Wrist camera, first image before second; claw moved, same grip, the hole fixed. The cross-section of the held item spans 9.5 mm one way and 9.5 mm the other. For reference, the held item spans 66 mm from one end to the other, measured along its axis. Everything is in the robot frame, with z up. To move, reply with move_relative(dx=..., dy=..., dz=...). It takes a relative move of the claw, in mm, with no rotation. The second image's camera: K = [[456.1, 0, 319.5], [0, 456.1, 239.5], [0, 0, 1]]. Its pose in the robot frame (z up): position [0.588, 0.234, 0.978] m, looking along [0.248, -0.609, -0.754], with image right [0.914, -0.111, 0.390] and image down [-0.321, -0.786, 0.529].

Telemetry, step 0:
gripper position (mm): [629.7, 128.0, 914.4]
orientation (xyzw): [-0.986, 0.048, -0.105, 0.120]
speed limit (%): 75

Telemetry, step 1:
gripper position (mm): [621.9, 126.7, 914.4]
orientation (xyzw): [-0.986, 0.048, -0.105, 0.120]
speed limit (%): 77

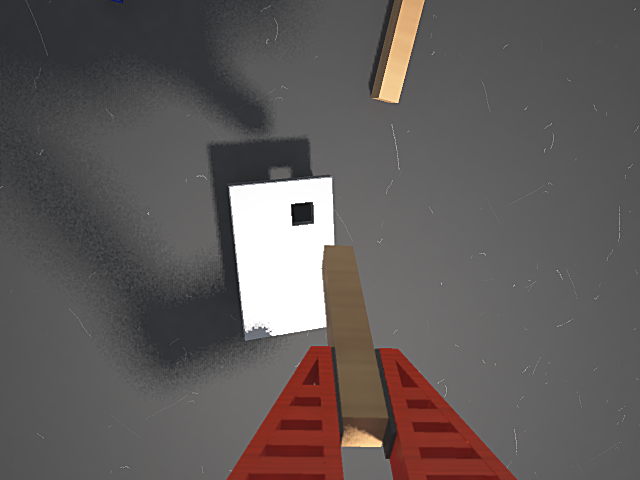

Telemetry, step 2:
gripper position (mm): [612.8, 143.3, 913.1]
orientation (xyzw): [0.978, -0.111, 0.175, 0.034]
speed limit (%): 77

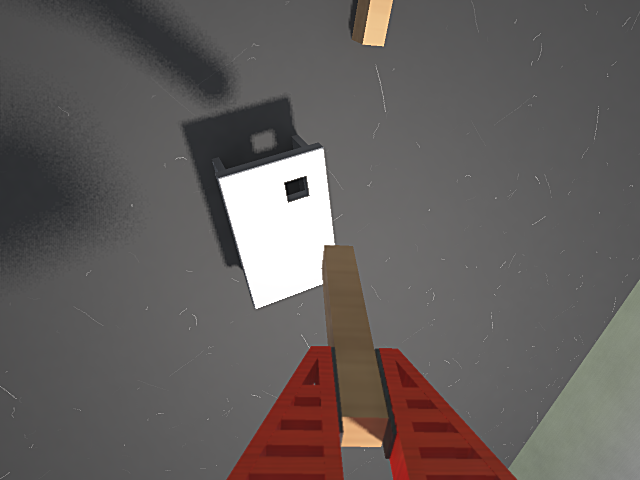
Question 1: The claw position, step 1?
[621.9, 126.7, 914.4]

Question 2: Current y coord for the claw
143.3 mm

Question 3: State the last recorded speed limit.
77%
